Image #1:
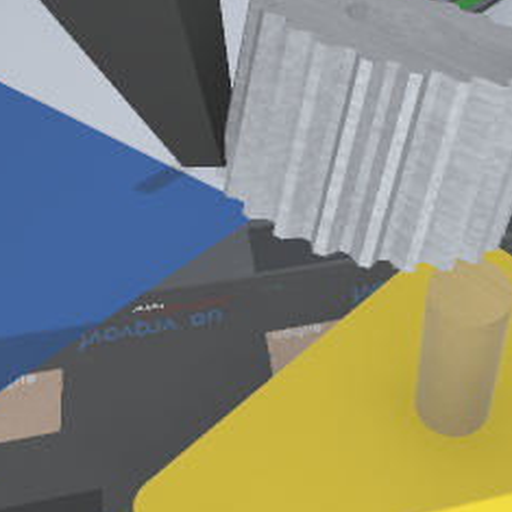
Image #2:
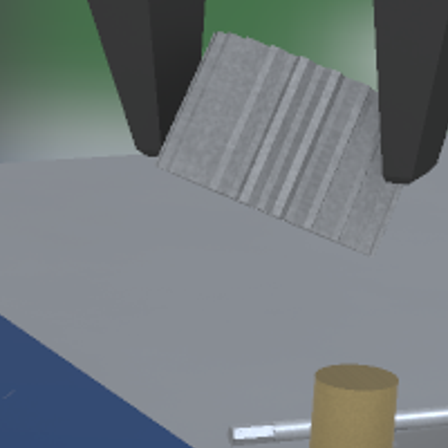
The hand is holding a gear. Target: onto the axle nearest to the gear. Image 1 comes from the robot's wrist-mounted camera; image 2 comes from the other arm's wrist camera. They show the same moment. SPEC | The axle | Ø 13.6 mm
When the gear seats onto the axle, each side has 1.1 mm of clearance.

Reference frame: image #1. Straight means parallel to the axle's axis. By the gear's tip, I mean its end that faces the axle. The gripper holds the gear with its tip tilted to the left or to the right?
The tip is tilted to the left.
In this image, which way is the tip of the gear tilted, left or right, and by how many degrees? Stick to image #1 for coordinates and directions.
Left, 10 degrees
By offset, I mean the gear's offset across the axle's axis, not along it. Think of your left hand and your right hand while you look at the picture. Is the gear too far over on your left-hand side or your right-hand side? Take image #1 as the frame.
It's too far over on the left-hand side.
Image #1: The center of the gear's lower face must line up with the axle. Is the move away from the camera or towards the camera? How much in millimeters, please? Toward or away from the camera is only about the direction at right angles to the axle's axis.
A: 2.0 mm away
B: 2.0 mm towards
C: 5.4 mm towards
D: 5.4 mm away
D
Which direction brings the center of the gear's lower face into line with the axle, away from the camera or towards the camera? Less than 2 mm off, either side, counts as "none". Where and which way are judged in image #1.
away
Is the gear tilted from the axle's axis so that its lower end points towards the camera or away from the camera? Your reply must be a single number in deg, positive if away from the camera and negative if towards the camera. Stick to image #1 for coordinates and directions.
-20
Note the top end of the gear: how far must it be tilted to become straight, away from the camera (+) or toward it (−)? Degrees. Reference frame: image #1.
-20°
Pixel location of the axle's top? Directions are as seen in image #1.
(470, 290)
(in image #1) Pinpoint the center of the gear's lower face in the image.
(363, 190)
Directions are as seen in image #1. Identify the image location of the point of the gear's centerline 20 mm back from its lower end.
(400, 52)
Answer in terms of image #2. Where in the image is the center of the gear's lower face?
(264, 211)
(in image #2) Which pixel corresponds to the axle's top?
(356, 377)
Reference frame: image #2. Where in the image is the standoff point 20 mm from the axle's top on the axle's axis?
(366, 254)
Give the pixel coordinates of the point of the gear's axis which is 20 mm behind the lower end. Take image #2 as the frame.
(312, 99)
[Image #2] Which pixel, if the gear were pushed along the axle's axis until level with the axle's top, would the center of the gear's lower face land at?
(252, 363)
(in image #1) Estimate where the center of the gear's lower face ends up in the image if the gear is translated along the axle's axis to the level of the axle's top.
(359, 305)
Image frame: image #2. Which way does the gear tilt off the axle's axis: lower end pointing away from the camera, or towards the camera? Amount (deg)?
towards, 12°
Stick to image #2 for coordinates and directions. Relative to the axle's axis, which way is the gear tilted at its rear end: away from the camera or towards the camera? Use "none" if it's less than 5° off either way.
away
